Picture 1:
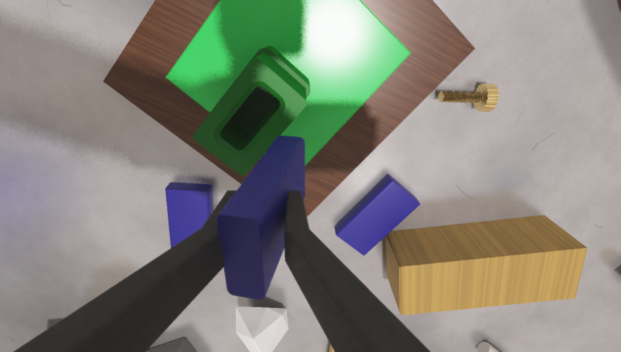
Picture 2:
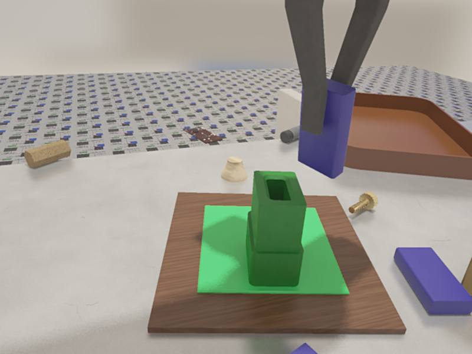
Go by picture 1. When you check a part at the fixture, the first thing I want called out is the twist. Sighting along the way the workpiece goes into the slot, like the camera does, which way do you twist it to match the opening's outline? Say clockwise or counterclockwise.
clockwise

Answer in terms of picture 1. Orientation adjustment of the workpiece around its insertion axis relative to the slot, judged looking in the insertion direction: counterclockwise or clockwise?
clockwise

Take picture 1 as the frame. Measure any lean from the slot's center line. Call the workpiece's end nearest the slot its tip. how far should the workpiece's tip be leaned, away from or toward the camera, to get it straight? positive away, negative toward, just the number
+9°

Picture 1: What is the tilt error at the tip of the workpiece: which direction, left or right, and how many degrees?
Right, 10°

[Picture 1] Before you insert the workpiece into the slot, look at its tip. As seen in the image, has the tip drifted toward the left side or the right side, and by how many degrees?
The right side, 10 degrees

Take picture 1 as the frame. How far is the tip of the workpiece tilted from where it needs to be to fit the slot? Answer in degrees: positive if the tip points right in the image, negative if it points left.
+10°

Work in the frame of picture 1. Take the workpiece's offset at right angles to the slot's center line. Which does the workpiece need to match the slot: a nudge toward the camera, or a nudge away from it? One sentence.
It needs a nudge toward the camera.

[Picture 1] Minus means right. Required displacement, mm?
20 mm
